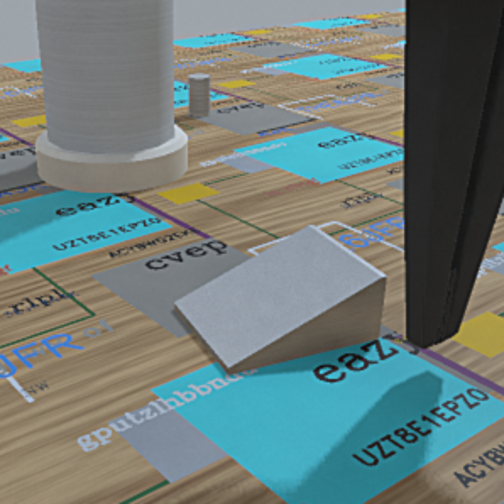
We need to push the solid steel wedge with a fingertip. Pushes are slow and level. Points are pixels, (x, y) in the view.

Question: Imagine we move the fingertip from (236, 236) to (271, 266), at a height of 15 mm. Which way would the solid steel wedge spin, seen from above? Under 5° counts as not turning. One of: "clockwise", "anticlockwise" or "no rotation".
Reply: no rotation
